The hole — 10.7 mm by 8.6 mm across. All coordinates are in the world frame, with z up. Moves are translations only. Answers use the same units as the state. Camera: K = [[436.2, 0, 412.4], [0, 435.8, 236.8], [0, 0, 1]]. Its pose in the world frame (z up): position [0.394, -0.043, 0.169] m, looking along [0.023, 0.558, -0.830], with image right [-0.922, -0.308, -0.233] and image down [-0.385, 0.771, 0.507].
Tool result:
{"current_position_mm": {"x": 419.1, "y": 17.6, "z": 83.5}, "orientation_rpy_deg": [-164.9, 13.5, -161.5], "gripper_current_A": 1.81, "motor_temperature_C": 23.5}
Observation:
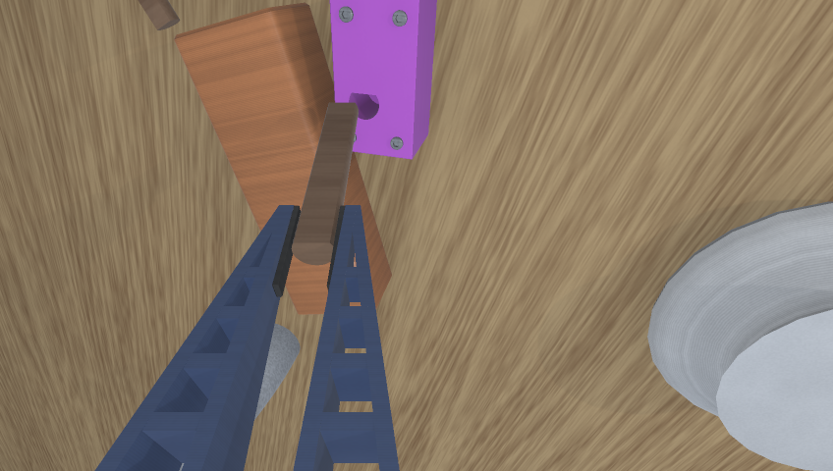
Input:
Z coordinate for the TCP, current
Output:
83.5 mm

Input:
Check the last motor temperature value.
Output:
23.5 C

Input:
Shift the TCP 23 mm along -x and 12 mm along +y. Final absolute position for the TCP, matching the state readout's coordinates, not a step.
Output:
{"x": 396.1, "y": 29.6, "z": 83.5}
